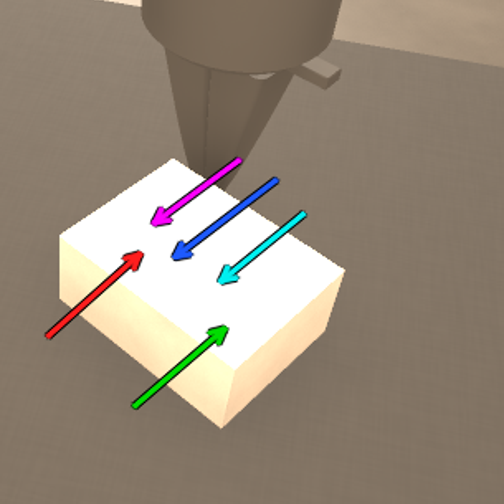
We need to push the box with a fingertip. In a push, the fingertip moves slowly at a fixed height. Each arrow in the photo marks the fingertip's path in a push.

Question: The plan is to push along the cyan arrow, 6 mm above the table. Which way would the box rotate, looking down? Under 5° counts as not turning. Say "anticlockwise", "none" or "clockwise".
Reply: none
